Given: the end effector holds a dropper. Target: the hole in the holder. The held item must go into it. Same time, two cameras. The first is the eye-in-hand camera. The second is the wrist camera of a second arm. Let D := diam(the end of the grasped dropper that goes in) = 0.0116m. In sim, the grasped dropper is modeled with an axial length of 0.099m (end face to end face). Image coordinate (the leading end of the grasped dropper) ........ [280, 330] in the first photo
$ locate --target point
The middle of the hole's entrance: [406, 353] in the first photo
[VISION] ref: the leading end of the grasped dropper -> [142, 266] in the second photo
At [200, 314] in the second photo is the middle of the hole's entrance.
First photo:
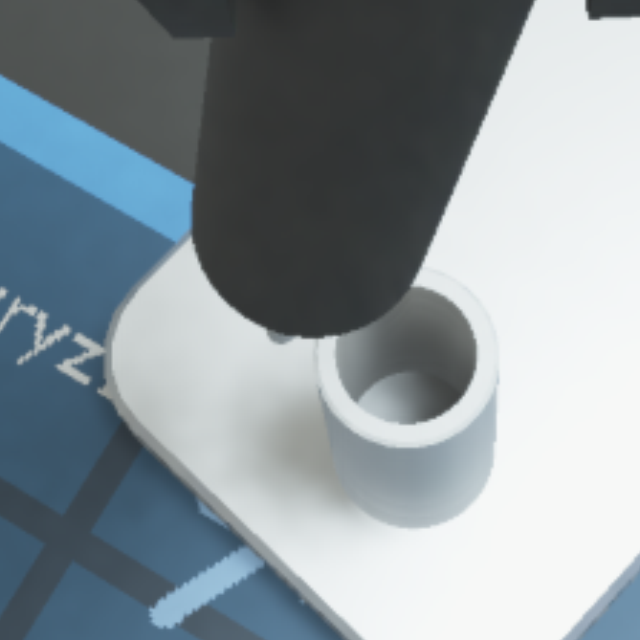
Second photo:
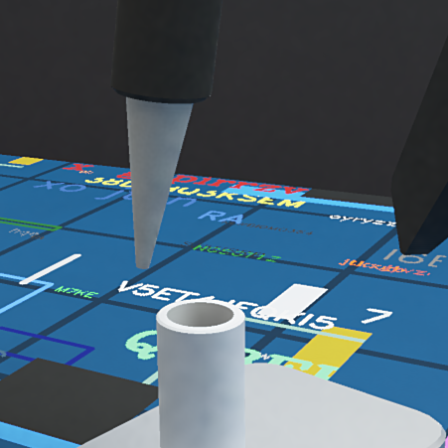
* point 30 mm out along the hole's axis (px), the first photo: [398, 252]
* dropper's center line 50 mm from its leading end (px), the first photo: [331, 138]
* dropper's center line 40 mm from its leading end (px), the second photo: [165, 38]
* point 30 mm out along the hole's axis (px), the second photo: [197, 149]
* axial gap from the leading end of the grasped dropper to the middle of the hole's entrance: 9.4 mm
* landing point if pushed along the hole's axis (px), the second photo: [144, 316]
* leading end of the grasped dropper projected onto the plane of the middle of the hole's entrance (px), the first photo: [287, 359]
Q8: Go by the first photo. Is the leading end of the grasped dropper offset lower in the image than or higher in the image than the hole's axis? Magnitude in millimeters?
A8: lower, 0.3 mm
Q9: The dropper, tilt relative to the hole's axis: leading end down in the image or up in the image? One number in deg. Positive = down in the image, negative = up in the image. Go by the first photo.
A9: -0.7
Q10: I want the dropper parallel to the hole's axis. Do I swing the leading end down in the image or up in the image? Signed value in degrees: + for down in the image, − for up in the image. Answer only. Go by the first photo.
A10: +0.7
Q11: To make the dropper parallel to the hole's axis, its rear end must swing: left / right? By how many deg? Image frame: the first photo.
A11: left, 7.3°
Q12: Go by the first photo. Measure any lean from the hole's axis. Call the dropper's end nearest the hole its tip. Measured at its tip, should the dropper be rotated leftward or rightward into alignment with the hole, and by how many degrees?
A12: Rightward, 7.3°
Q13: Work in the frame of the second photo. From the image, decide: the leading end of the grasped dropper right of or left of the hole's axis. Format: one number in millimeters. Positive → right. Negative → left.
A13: -10.0
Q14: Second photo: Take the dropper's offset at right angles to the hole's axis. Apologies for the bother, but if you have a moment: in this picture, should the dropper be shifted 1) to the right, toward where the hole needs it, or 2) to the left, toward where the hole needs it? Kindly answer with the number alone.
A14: 1
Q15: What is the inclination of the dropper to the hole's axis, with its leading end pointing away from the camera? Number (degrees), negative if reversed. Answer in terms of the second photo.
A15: +0.5
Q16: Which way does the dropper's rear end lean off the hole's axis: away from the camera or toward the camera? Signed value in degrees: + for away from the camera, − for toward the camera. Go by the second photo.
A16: -0.5
